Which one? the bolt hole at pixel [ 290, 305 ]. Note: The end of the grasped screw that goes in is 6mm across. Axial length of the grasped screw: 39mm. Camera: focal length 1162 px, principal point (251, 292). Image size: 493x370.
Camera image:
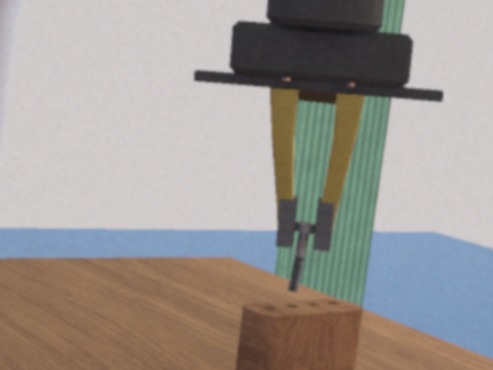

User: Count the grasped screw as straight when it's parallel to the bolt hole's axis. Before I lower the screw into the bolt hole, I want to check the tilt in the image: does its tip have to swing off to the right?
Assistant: Yes
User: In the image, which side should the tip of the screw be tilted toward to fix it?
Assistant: Right
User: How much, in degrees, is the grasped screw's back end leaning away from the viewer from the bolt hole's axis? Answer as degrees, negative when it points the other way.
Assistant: 0
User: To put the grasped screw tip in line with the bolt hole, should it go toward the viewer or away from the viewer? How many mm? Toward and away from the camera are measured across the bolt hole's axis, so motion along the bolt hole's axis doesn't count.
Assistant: Hard to tell from this view: somewhere between 1.0 mm away and 16.0 mm away. I'd look again from closer, or from another side.
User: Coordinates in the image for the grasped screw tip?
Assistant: (292, 290)
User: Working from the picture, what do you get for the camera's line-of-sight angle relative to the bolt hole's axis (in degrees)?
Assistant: 78
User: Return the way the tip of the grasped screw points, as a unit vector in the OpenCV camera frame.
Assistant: [-0.18, 0.96, 0.21]
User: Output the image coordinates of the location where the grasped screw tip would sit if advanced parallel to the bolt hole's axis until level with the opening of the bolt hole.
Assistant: (290, 307)
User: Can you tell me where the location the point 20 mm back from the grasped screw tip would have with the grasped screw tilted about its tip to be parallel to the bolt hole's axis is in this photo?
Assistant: (297, 255)
